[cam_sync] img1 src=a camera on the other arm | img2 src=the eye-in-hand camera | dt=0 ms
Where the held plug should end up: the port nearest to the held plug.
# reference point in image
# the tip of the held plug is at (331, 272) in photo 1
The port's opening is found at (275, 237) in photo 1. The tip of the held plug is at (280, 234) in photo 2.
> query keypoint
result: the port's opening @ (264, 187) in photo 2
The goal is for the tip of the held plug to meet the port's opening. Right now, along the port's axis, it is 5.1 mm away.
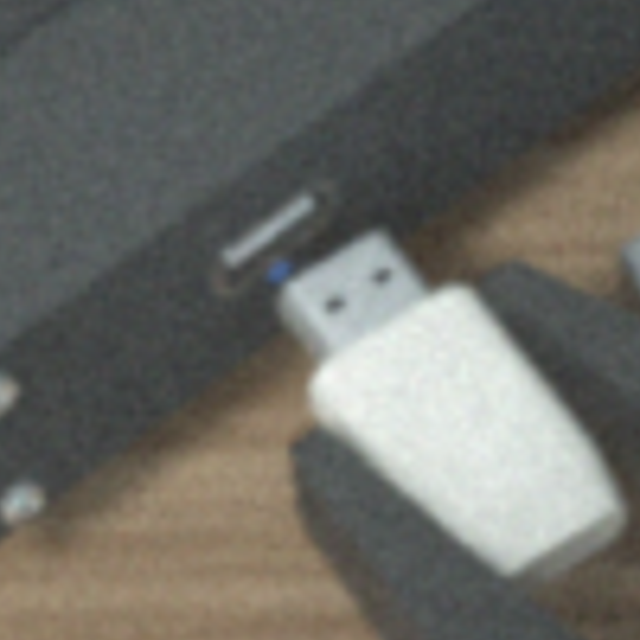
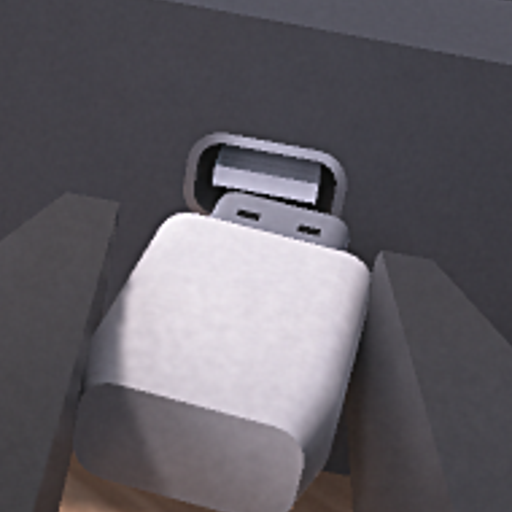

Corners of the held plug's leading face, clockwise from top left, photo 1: (277, 288), (384, 224), (384, 256), (278, 319)
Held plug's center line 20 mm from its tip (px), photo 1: (461, 439)
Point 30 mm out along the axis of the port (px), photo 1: (496, 467)
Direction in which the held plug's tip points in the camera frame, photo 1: [-0.60, -0.74, 0.32]
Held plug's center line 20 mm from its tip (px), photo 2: (231, 347)
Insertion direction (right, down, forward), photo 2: [0.10, -0.47, 0.88]
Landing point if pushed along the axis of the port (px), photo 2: (284, 211)
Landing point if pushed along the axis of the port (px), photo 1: (294, 233)
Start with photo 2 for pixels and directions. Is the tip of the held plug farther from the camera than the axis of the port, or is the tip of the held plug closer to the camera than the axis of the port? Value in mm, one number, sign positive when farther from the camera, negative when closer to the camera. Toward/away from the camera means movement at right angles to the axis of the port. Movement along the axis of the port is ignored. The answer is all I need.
1.8
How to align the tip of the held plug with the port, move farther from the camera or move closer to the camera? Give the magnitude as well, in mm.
1.8 mm closer
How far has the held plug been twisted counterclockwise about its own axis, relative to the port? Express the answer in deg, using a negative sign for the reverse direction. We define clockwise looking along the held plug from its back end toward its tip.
-2
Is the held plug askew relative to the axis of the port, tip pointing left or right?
Right
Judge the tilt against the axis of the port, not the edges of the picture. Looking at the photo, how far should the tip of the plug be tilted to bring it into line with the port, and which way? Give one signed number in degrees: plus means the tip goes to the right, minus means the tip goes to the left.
-5°
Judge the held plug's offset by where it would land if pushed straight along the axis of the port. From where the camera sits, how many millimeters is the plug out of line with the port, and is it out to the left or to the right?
2.2 mm, to the right
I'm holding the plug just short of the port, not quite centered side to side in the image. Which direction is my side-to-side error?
Rightward.
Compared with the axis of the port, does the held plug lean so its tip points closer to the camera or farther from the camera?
Closer
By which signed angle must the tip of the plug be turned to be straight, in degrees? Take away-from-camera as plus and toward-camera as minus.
+2°
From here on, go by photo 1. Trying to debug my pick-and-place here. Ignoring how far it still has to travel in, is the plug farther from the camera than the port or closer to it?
Farther
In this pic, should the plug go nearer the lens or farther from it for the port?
Nearer
